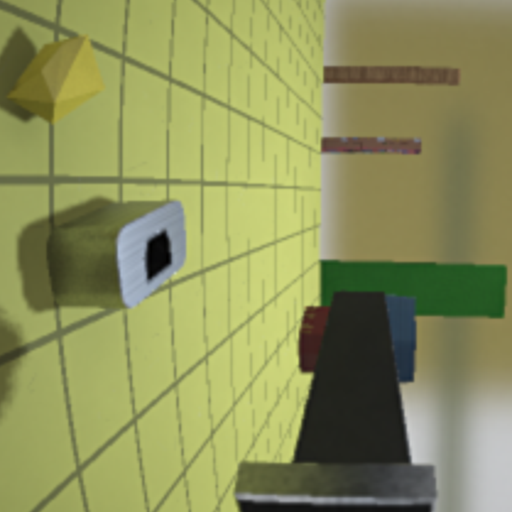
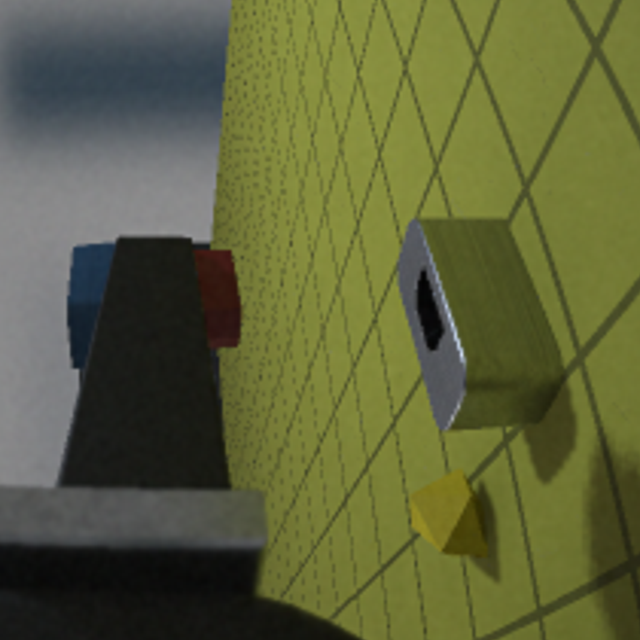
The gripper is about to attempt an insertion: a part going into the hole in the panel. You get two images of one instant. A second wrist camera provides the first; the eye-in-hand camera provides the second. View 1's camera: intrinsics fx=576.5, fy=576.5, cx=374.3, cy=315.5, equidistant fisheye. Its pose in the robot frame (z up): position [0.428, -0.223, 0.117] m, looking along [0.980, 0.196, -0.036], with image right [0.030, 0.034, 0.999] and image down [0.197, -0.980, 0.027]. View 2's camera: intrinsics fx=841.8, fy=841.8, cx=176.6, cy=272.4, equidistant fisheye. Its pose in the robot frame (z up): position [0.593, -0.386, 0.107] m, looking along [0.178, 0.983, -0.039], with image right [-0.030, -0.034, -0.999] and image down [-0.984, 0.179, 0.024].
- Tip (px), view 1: (303, 335)
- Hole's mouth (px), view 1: (158, 253)
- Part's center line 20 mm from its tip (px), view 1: (361, 337)
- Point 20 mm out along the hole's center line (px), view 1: (208, 253)
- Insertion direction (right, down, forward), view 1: [-1.00, -0.03, 0.04]
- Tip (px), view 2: (235, 302)
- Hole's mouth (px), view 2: (428, 312)
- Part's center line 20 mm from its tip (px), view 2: (149, 304)
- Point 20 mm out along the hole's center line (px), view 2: (359, 315)
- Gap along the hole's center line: 57 mm
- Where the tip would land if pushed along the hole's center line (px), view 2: (465, 295)
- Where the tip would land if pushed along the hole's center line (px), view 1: (150, 330)
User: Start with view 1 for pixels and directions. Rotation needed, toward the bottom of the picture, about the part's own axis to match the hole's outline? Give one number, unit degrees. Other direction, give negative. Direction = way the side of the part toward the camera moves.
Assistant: -13
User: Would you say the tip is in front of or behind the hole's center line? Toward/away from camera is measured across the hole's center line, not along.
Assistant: In front
